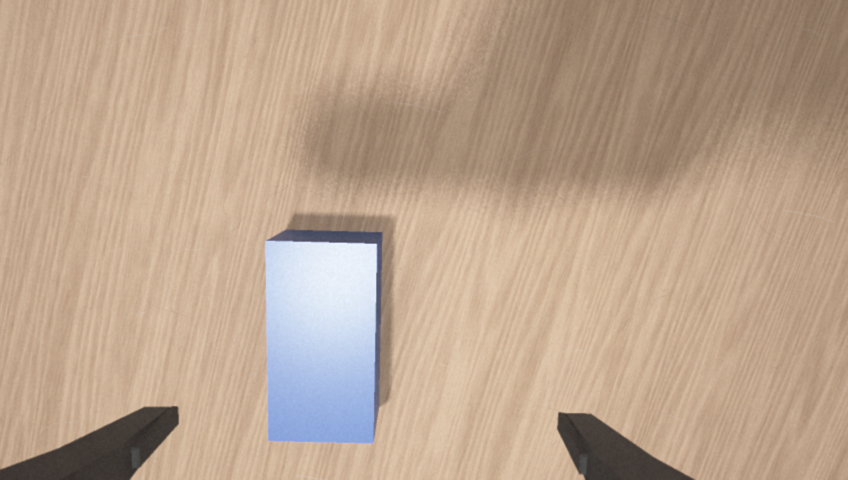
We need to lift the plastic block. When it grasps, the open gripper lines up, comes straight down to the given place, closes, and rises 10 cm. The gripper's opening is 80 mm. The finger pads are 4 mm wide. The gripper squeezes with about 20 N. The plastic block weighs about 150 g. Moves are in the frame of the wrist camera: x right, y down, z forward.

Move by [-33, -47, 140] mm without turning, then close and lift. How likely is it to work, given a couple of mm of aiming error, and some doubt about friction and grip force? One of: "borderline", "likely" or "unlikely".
unlikely

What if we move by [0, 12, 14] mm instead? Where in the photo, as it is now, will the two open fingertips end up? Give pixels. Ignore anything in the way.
[204, 447] and [543, 452]

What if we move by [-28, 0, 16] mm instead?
[92, 393] and [426, 399]
